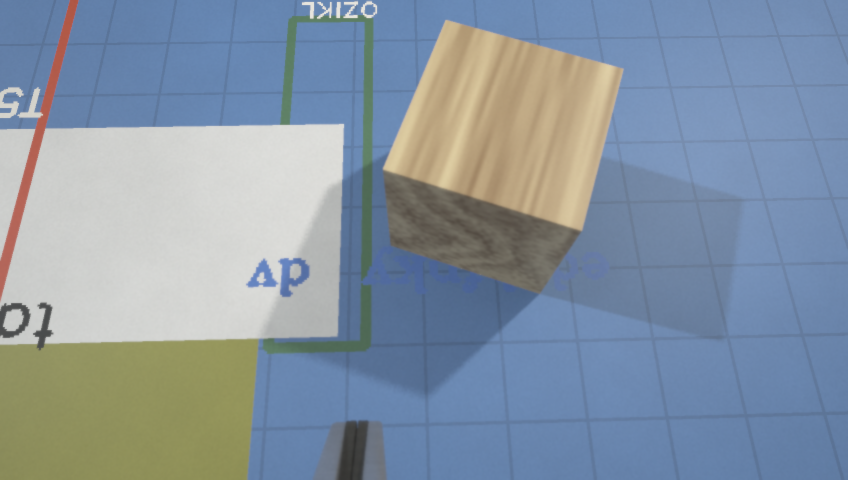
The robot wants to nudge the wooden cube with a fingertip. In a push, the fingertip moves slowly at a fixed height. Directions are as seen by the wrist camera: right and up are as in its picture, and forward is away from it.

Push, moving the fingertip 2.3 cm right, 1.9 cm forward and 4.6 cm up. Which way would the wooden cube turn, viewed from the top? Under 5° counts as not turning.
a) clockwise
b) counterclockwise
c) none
c

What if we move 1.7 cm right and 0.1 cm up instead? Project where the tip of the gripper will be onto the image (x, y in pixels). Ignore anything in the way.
(453, 424)
